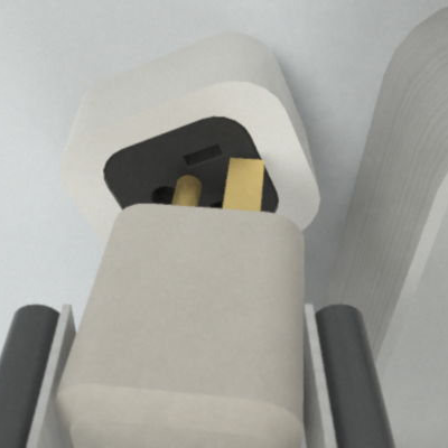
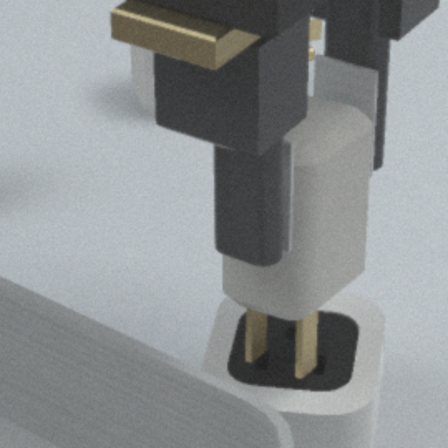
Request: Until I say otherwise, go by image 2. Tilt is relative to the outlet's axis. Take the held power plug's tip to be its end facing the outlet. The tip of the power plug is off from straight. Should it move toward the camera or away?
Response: away
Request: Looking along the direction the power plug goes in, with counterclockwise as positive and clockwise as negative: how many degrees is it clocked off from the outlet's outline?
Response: -23°
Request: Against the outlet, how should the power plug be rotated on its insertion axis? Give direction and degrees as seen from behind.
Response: Anticlockwise 23°
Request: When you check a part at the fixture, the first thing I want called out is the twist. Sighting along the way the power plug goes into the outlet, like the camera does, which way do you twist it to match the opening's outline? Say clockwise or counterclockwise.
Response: counterclockwise
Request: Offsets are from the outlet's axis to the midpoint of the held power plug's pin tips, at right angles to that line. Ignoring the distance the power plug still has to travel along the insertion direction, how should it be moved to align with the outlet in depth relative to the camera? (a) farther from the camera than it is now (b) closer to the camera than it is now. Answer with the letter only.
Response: a
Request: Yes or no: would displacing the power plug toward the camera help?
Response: No
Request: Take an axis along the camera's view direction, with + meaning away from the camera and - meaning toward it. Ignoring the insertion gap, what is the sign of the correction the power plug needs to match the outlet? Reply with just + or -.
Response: +
